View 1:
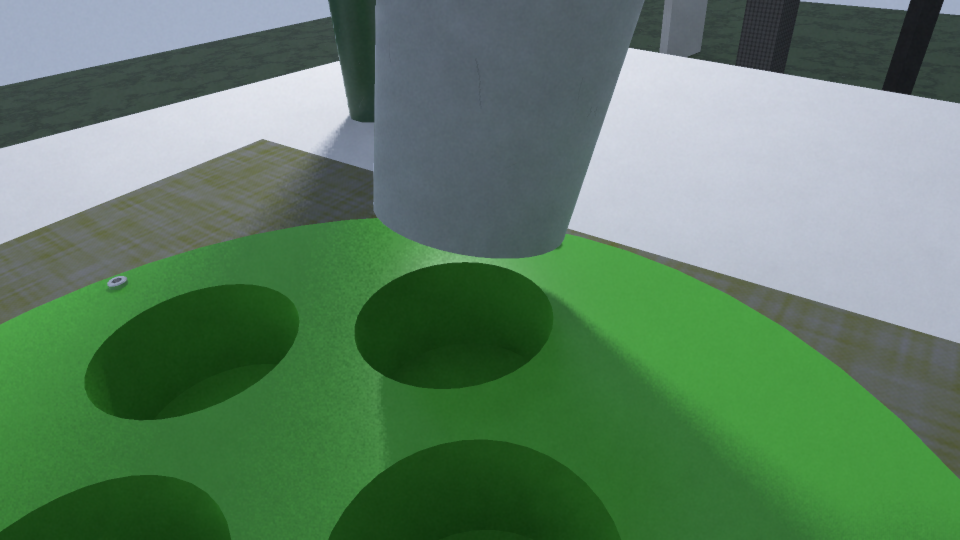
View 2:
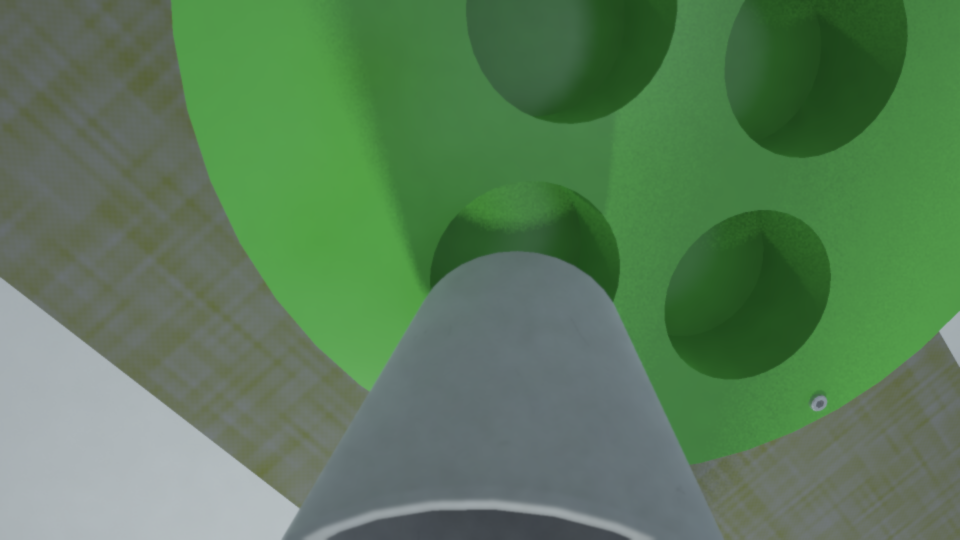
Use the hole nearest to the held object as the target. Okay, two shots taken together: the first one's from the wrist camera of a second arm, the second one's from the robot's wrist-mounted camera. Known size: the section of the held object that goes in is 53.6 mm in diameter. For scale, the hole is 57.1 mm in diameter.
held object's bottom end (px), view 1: x=470, y=216
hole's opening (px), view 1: x=453, y=316
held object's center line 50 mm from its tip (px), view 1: x=502, y=25
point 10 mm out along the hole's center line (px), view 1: x=450, y=288
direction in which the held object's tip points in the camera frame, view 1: [-0.17, 0.89, 0.43]
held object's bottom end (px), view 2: x=517, y=350
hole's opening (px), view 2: x=527, y=278
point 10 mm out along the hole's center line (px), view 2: x=536, y=289
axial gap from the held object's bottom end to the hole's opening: 26.2 mm
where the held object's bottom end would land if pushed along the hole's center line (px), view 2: x=496, y=312
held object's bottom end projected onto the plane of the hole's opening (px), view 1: x=476, y=291
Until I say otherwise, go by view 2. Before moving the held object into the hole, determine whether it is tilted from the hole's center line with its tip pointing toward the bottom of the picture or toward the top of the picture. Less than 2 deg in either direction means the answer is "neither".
up
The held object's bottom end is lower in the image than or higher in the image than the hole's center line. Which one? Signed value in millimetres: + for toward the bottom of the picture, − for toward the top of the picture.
10.0
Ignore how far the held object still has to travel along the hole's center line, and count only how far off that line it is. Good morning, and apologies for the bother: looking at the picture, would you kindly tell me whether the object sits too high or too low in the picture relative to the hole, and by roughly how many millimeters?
Too low, by 10.0 mm
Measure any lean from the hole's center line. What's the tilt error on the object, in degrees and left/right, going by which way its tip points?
15° right
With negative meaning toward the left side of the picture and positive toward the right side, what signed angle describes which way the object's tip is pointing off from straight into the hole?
+15°
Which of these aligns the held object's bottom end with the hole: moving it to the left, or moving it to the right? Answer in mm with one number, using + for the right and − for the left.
9.0
